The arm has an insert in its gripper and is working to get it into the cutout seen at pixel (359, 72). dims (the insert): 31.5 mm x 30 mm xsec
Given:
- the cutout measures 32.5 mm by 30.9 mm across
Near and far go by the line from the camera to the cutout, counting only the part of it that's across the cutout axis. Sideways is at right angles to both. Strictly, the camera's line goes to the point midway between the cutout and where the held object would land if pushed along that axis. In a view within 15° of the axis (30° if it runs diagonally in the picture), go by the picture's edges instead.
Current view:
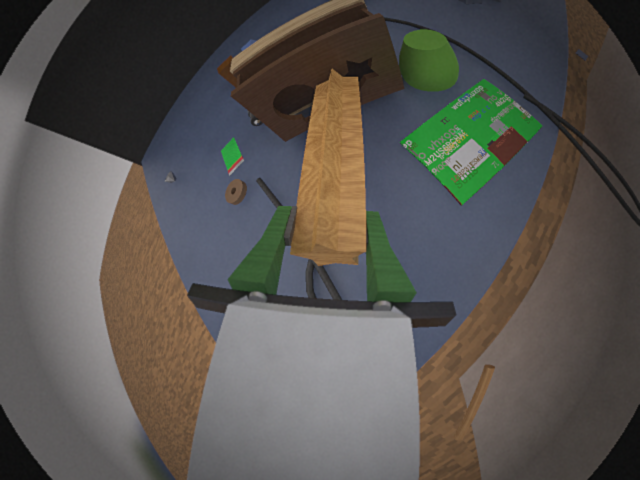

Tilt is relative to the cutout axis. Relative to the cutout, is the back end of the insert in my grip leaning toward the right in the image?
No

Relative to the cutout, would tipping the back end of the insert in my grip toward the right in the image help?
Yes

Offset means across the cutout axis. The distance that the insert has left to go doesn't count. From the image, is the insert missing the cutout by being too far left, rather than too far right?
Yes

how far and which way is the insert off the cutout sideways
19.6 mm left

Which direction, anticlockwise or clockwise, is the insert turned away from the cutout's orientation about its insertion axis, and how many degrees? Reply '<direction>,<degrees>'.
clockwise,25.7

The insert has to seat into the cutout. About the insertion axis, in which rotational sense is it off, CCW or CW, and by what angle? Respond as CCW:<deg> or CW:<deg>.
CW:25.7

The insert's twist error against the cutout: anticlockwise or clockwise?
The twist error is clockwise.

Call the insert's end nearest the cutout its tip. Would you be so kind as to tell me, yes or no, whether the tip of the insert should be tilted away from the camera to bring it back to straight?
No
